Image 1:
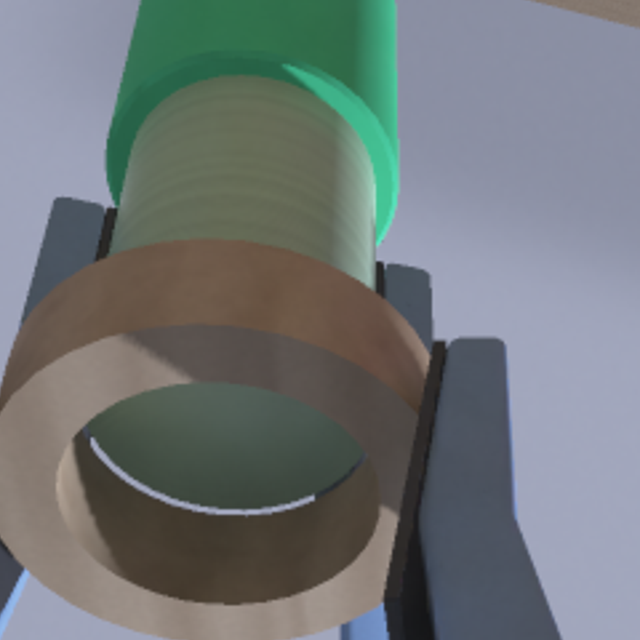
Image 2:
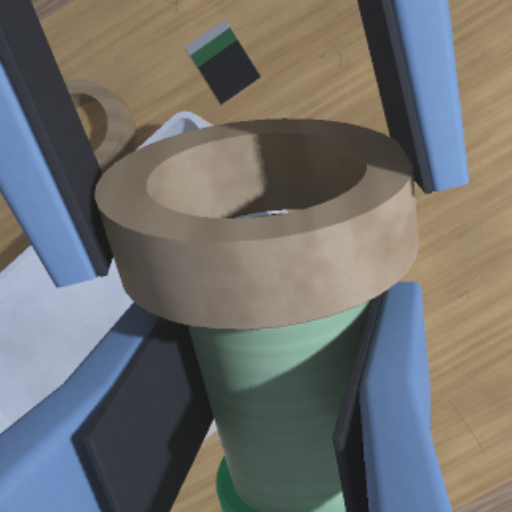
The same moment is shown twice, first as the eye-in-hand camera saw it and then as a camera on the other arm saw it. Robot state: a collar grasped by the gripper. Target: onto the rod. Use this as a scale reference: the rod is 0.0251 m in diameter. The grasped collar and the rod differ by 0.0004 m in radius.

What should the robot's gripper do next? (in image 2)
It's lined up and straight, so slide it straight on.
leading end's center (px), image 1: [230, 412]
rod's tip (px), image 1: [230, 409]
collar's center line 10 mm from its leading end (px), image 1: [223, 492]
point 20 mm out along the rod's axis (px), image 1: [212, 580]
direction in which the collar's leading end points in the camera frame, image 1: [-0.11, -0.71, 0.69]
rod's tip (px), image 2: [275, 255]
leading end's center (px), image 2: [275, 253]
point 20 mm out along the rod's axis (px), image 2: [244, 100]
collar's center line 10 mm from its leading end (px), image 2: [261, 179]
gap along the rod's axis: 0.3 mm
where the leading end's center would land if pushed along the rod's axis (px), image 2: [275, 255]
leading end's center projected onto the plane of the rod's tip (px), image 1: [230, 410]
